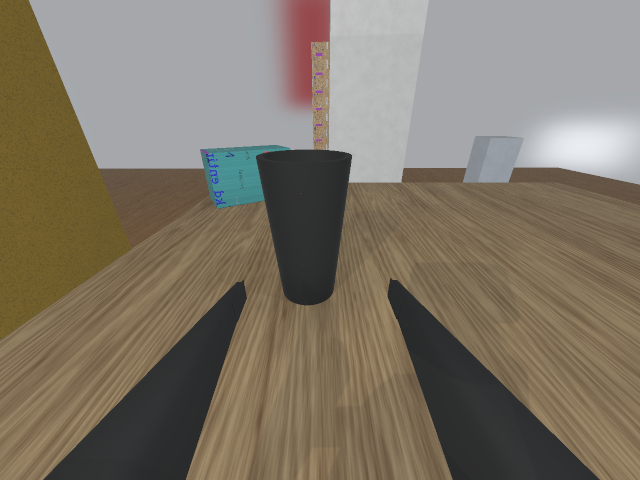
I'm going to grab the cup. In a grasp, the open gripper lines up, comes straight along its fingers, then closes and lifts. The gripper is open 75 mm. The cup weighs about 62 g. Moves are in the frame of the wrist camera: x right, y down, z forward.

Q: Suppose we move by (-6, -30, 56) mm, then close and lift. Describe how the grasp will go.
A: It's held firmly, and lifts cleanly.

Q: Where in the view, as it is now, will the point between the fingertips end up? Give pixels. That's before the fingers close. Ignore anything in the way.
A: (309, 233)
